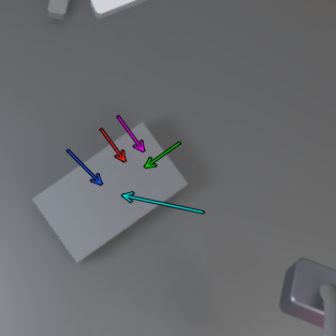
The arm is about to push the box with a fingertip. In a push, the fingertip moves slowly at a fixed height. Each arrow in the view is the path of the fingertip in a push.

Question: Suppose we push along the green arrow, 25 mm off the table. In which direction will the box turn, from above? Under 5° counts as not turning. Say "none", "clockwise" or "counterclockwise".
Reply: none

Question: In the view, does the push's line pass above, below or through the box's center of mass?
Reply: Through it

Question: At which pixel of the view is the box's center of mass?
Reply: (109, 193)

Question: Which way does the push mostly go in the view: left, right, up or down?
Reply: left
